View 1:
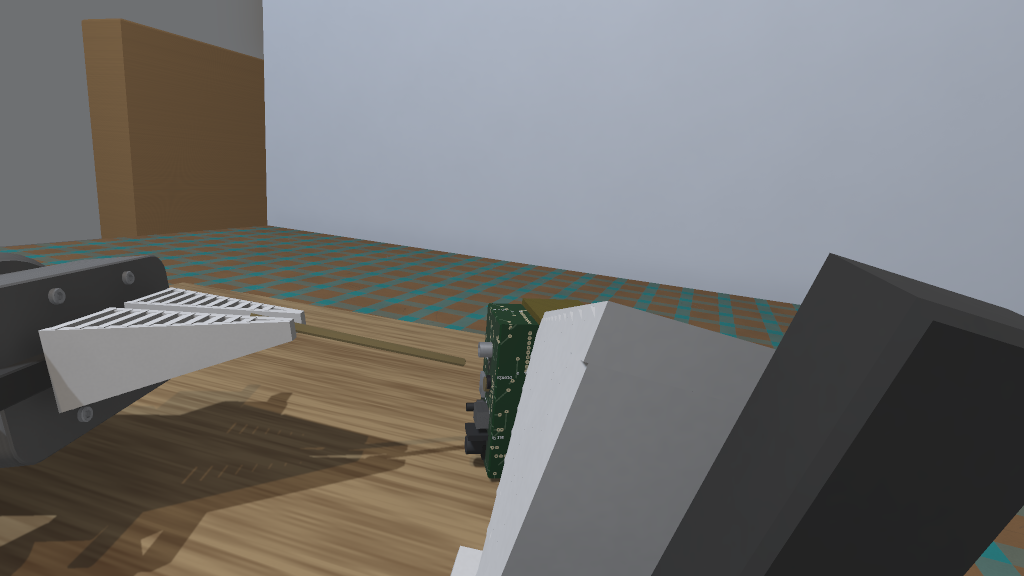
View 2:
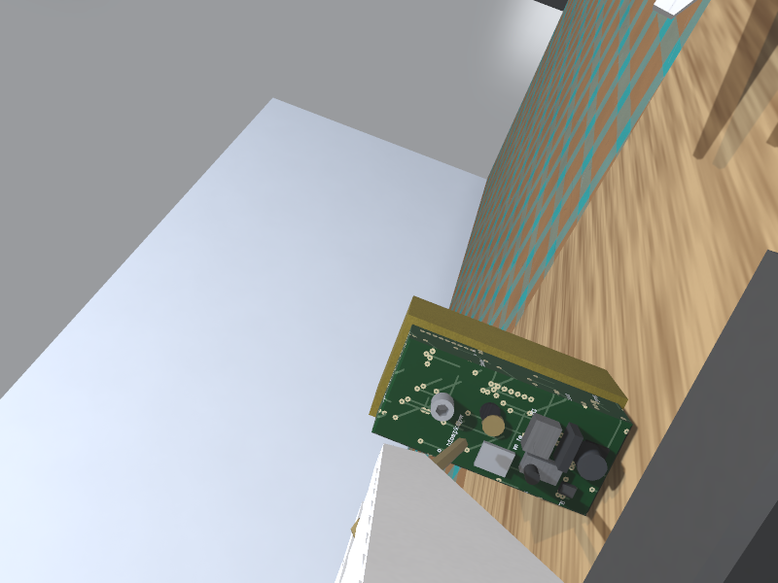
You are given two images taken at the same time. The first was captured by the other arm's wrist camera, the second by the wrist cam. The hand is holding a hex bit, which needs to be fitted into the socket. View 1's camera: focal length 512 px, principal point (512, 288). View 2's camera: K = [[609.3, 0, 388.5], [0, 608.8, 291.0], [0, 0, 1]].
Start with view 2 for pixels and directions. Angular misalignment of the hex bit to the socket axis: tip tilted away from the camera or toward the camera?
Away
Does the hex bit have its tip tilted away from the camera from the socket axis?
Yes
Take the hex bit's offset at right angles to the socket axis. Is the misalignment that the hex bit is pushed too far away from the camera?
Yes
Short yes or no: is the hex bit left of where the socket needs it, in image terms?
No
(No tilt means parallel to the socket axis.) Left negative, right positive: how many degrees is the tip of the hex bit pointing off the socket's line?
10.3°
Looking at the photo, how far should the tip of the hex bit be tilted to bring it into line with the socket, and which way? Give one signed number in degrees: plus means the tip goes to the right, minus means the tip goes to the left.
-10.3°
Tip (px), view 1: (464, 362)
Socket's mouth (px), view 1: (479, 349)
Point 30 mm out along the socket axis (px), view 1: (404, 348)
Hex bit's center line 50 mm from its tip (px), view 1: (345, 337)
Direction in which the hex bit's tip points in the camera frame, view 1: [0.85, 0.25, 0.46]
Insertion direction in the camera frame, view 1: [0.98, 0.04, 0.22]
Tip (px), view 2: (461, 443)
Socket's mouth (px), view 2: (442, 410)
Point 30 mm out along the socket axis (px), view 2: (440, 463)
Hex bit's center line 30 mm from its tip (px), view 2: (439, 463)
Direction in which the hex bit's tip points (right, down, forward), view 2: [0.28, 0.10, 0.96]
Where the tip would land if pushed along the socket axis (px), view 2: (461, 435)
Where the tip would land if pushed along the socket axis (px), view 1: (476, 362)
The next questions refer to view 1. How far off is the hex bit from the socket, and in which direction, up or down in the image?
5.4 mm down
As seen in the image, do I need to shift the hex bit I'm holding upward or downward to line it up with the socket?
upward
